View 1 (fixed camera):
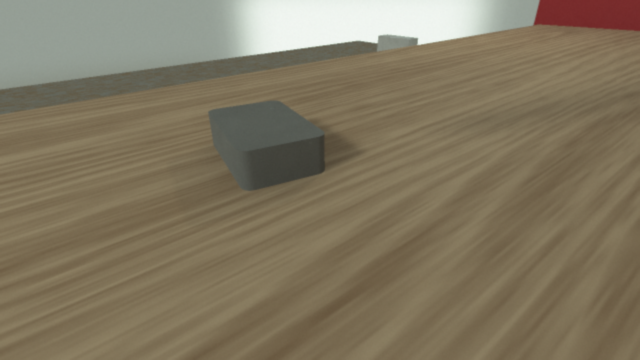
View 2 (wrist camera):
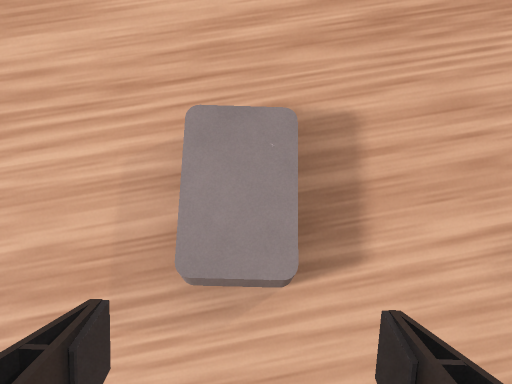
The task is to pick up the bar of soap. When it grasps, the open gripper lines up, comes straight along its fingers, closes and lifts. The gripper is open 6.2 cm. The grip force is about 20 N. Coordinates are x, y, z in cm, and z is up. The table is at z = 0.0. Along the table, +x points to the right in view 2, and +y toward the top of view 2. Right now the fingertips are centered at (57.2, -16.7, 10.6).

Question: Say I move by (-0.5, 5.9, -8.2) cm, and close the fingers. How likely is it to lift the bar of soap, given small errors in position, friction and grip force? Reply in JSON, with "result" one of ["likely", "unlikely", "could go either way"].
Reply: {"result": "could go either way"}

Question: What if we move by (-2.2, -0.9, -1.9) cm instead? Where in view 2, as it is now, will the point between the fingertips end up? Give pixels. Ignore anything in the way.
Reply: (160, 378)

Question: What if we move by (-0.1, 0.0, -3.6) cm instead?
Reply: (239, 343)

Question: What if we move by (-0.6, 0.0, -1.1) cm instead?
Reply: (220, 340)

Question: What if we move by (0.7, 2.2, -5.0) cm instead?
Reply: (265, 278)

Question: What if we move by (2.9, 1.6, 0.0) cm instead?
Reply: (364, 270)
